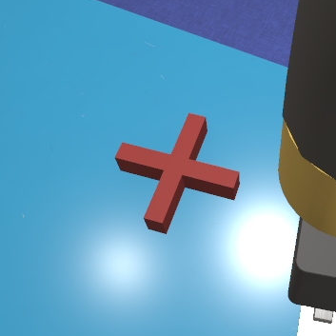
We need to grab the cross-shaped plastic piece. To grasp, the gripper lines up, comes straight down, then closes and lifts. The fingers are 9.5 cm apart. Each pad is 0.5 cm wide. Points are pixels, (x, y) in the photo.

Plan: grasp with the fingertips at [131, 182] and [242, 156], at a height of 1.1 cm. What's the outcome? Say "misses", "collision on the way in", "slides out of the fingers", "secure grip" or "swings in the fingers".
secure grip
